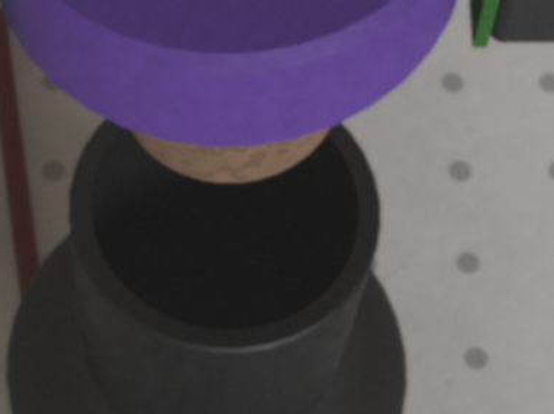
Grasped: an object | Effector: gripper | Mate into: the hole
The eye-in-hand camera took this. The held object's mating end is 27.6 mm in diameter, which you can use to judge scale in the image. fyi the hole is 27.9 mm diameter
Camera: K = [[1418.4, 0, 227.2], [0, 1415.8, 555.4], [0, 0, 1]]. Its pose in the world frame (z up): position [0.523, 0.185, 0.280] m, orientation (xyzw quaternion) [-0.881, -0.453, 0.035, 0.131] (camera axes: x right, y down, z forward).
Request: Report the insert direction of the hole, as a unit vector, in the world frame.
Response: [0.00, 0.00, -1.00]
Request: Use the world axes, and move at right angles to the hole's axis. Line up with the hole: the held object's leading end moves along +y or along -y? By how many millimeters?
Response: -y, 2 mm
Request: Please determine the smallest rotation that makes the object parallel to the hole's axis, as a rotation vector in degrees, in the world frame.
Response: [-3, 2, 0]
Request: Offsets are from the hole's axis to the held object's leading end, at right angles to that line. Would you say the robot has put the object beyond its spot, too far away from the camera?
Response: Yes
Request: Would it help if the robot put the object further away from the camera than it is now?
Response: No
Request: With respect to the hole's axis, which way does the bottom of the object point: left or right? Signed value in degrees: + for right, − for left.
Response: 4
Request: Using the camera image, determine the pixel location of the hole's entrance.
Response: (225, 206)
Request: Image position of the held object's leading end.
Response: (229, 82)
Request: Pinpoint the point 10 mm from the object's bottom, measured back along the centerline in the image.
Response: (229, 16)
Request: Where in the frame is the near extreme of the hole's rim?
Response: (213, 329)
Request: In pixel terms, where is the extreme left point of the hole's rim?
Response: (92, 191)
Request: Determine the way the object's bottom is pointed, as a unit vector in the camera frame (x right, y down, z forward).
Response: [0.01, 0.26, 0.96]
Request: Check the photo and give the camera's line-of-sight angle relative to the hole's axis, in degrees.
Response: 29°
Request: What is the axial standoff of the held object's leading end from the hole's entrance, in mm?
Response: 15 mm
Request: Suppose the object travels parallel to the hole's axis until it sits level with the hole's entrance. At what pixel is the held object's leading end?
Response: (221, 165)
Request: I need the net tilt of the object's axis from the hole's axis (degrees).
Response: 4°
